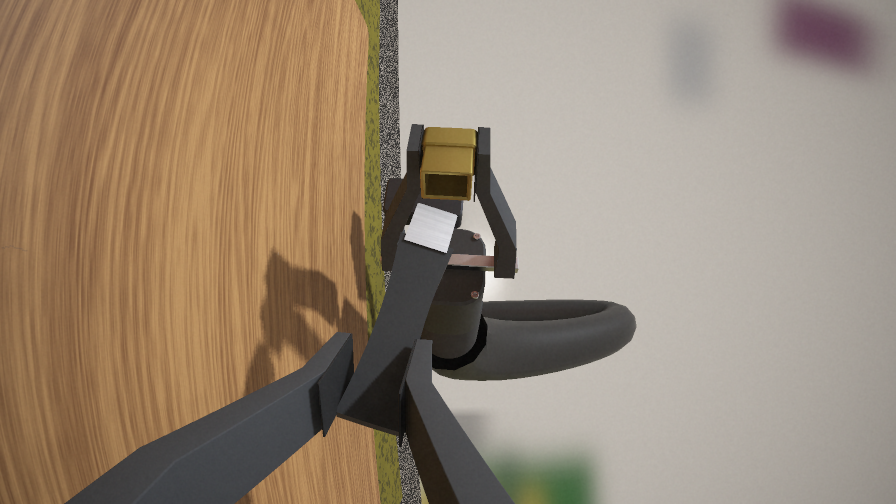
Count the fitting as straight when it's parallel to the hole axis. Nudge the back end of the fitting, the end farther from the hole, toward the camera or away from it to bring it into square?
Toward the camera

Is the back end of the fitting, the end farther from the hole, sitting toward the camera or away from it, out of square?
Away from it

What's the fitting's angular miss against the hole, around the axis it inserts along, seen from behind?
12 degrees clockwise

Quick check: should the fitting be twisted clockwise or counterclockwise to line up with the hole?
counterclockwise

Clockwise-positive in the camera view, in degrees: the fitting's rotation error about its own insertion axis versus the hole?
12°

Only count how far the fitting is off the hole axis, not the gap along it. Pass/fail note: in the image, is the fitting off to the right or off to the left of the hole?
Off to the left

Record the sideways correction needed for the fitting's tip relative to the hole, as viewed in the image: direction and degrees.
Left, 9°

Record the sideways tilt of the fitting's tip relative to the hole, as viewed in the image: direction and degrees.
Right, 9°

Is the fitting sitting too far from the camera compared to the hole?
Yes

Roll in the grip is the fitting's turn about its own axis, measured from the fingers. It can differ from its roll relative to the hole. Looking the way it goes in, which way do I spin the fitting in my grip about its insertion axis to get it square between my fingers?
Counterclockwise

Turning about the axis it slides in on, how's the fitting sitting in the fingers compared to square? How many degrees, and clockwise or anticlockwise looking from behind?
12 degrees clockwise
